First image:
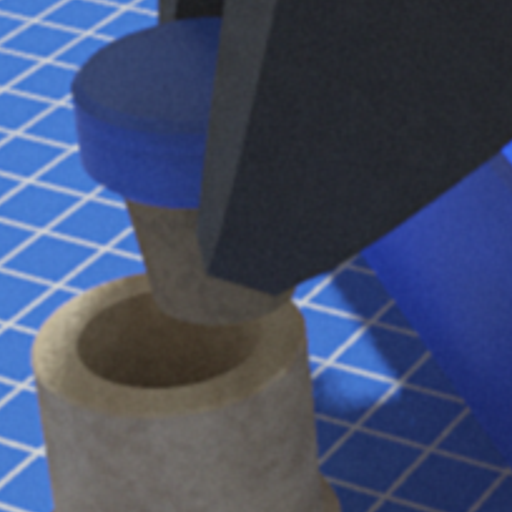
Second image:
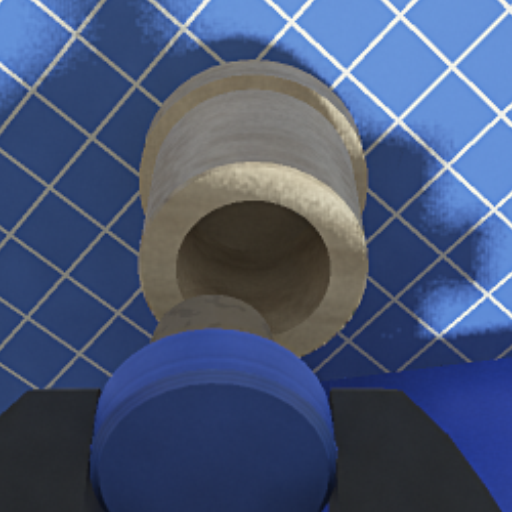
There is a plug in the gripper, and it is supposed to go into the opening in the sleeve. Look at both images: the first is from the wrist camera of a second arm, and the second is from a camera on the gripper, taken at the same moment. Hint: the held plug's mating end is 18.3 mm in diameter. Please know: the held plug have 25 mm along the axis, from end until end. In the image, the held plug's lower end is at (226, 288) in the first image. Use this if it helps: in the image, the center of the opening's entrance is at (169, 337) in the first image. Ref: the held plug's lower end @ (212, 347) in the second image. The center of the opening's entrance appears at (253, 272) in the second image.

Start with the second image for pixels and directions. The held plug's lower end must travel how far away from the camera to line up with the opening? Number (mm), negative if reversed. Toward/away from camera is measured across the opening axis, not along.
-6
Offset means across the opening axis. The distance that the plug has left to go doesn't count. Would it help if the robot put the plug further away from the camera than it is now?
No
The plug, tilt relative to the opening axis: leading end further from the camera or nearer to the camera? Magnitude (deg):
0°
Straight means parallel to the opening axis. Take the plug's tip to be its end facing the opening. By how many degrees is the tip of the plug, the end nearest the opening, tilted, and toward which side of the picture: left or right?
2° to the left
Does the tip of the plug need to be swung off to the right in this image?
Yes.
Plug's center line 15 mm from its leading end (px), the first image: (212, 157)
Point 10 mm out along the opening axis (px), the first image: (160, 255)
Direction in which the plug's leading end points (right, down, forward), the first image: [0.01, 0.87, 0.49]
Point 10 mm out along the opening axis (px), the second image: (253, 313)
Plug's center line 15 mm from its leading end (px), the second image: (213, 420)
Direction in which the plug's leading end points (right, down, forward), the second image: [-0.04, -0.59, 0.81]
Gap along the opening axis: 8 mm
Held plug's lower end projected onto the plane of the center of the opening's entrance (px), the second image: (214, 313)
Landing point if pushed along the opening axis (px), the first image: (232, 353)
